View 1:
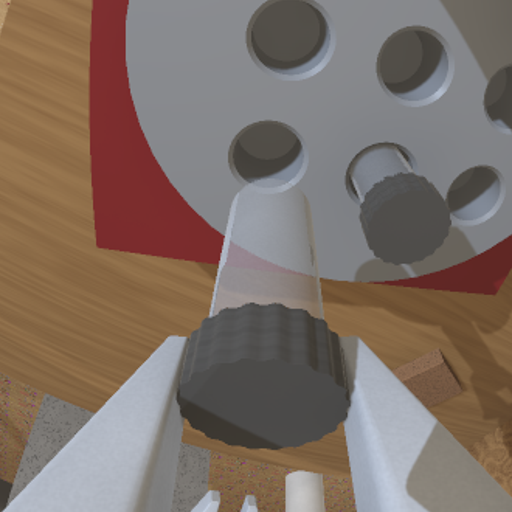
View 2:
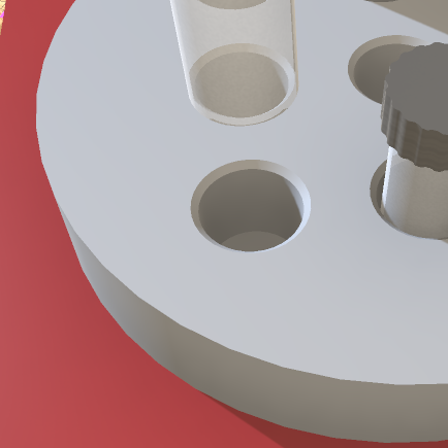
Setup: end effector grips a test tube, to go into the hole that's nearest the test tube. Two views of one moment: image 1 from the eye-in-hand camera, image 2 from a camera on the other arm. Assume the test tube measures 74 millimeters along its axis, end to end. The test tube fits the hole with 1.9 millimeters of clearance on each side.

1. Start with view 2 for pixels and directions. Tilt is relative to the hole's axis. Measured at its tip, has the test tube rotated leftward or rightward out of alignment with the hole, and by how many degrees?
Rightward, 2°
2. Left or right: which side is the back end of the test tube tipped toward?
Left
